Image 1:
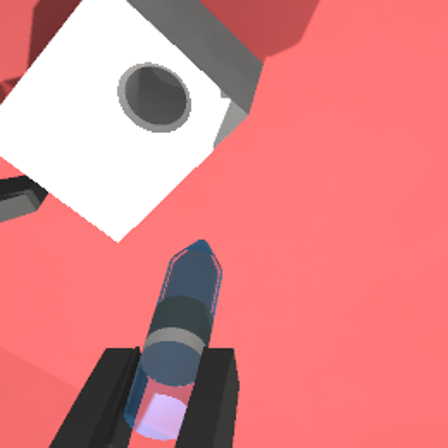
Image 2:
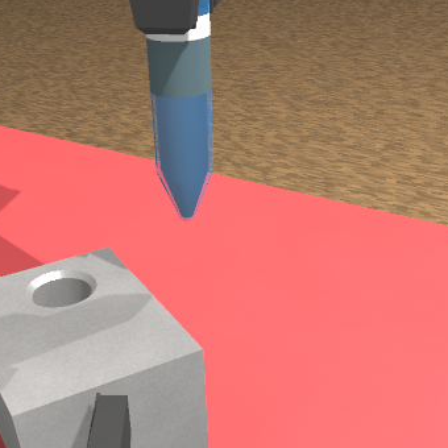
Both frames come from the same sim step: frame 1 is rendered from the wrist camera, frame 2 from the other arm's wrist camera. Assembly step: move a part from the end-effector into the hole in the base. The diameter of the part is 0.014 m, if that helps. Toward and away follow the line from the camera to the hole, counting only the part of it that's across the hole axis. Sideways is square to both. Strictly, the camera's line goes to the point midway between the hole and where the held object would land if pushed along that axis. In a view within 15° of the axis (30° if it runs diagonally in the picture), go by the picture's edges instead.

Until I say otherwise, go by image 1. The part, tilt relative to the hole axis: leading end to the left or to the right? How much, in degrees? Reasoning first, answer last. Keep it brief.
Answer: Leading end at (202, 244)
50 mm back along its center line: (170, 372)
If it were straight, that would be at (162, 372)
The difference has a component of 7.2 px to the right
At about 4.68 px/mm, that's 7.2 / 4.68 = 1.5 mm
Its back end leans asin(1.5 / 50) = 2° that way, so its leading end points to the left
Final answer: Left, 2 degrees

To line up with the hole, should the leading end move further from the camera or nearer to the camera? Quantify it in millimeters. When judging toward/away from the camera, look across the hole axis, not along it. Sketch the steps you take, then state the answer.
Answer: Image 1: leading end at (202, 244), hole at (154, 99)
Image 2: leading end at (187, 218), hole at (61, 288)
Let g be the gap along the axis, d the offset away from image 1's camera, and s the offset to the right in image 1
s ≈ 25.2 mm
In image 1 it looks 26.6 mm out along the axis: 0.46 g + 0.88 d - 0.12 s = 26.6
In image 2 it looks 12.1 mm out along the axis: 0.87 g - 0.42 d + 0.27 s = 12.1
Solving: g = 17.8 mm, d = 24.3 mm
Final answer: Nearer, 24.3 mm

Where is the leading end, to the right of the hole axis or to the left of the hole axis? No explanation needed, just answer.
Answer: Right
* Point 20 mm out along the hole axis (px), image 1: (135, 132)
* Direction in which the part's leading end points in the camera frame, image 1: [-0.03, -0.65, 0.76]
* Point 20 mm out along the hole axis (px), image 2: (47, 219)
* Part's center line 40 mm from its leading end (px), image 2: (178, 49)
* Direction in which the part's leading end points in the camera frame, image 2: [0.03, 0.80, 0.59]
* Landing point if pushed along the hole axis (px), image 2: (191, 279)
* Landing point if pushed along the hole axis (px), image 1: (212, 210)

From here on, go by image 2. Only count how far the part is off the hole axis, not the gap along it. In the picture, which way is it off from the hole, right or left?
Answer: right

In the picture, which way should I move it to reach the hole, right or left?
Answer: left

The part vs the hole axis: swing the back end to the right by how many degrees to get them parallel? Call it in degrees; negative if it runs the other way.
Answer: -1
